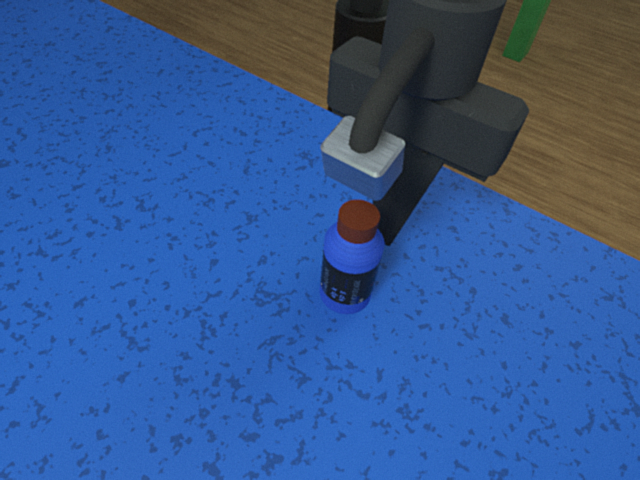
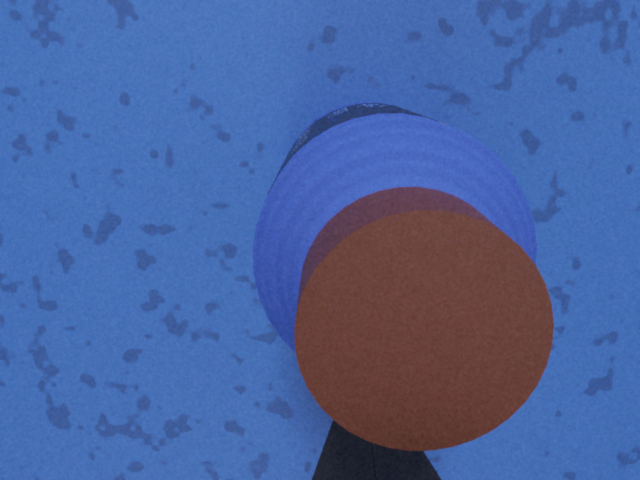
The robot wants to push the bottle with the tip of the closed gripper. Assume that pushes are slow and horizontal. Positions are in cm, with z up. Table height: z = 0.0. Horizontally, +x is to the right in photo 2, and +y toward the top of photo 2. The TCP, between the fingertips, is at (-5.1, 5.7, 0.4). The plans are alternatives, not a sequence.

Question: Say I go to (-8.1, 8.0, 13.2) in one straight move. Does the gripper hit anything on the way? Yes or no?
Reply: No

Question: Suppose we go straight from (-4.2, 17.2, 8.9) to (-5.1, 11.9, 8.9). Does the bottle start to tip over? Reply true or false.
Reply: true
